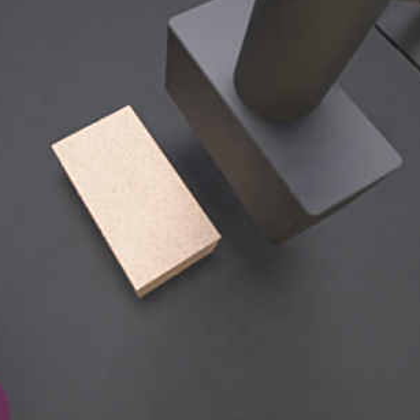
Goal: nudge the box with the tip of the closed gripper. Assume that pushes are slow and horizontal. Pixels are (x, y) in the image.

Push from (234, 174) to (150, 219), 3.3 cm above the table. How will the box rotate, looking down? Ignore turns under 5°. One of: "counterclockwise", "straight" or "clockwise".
clockwise
